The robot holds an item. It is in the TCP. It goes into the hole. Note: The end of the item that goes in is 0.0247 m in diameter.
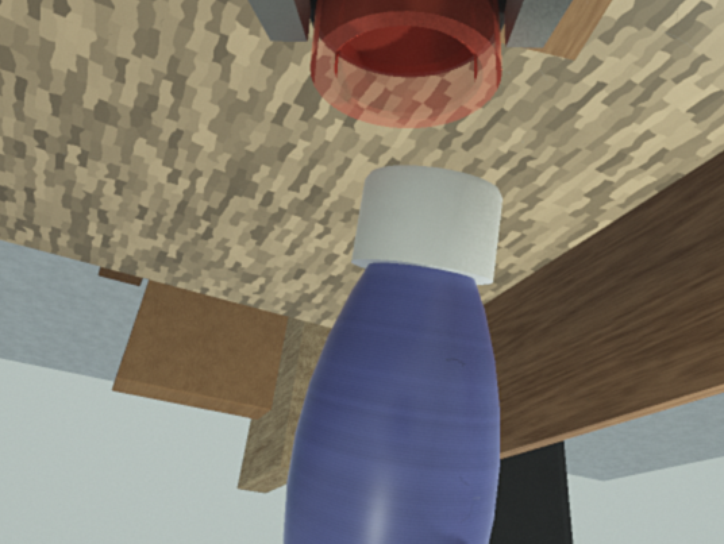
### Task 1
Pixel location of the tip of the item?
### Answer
[433, 185]

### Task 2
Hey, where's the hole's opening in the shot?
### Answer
[405, 78]

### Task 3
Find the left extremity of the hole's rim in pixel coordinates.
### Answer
[334, 77]

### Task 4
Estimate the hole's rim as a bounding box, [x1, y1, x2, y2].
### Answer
[334, 30, 477, 116]

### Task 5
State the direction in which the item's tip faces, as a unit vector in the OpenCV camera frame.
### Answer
[0.15, -0.97, 0.20]

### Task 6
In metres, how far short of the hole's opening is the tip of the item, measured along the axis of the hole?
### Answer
0.0198 m

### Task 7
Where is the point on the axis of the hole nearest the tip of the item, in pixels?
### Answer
[403, 173]

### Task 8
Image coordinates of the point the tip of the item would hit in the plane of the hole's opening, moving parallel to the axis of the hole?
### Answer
[434, 92]

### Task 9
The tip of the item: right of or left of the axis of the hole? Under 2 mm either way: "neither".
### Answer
right

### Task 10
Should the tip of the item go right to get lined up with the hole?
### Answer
no

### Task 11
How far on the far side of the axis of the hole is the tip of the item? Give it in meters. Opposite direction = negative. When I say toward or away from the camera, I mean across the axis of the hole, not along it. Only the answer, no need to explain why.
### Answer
0.0045

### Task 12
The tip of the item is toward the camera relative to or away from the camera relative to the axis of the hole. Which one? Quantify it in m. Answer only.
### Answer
0.0045 m away

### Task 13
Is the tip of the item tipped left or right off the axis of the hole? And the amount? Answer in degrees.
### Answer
7 degrees right

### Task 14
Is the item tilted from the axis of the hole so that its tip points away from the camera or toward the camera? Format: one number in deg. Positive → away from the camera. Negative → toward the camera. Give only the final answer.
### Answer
-12
